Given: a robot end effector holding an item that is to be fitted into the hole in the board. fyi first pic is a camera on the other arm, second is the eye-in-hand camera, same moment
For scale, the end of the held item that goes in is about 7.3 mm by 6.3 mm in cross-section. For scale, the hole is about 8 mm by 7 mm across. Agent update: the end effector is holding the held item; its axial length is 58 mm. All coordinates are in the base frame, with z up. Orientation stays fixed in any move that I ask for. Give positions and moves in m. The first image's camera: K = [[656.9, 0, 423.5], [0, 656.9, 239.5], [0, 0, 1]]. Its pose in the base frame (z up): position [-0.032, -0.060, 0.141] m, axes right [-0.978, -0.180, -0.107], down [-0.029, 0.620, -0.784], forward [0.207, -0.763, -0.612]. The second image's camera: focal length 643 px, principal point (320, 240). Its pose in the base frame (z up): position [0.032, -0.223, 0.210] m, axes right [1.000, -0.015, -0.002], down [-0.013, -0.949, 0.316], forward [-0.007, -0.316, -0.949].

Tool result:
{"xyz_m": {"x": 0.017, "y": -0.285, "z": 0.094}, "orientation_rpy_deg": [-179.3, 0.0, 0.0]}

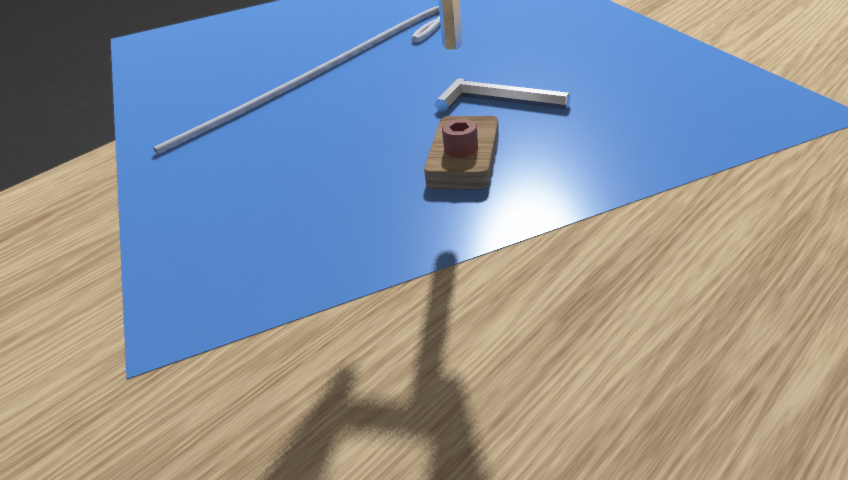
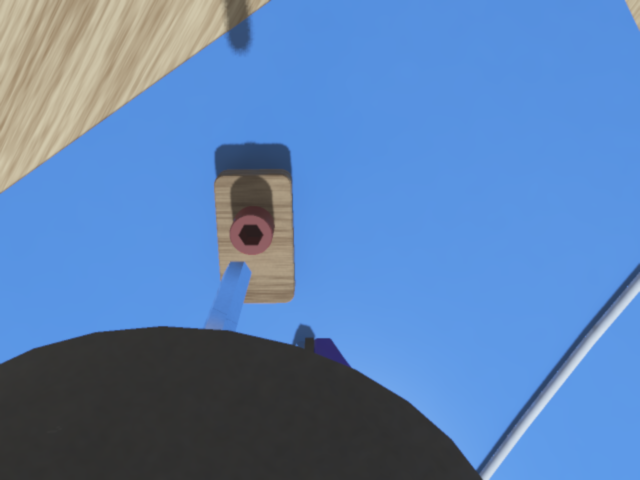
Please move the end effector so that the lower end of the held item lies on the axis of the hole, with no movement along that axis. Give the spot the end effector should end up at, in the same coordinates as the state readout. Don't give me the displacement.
{"x": 0.017, "y": -0.285, "z": 0.094}

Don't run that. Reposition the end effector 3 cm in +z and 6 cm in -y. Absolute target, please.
{"x": 0.017, "y": -0.345, "z": 0.124}
